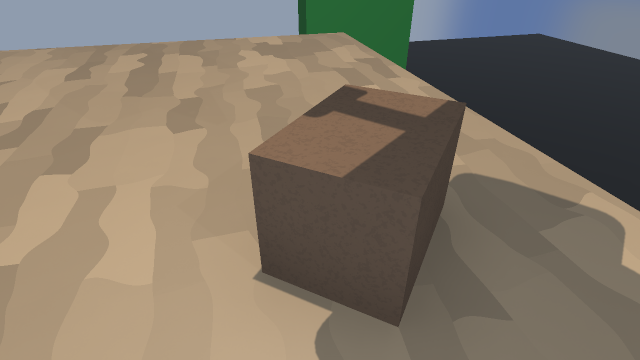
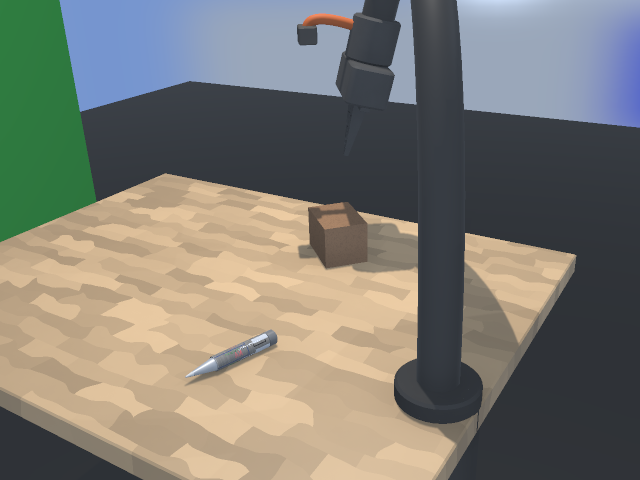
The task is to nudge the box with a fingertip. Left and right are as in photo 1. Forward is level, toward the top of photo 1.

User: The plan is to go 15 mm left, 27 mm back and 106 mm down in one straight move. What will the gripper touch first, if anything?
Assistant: The box
